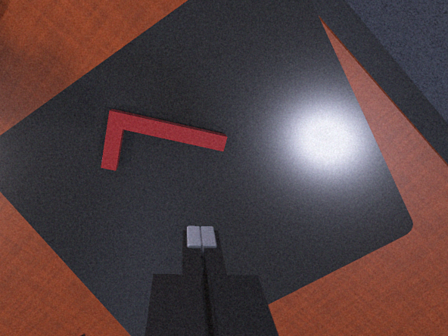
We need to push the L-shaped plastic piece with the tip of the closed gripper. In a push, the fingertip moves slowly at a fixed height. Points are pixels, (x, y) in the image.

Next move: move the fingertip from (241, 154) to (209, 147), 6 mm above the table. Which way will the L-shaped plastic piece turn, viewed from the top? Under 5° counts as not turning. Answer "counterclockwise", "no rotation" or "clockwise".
no rotation
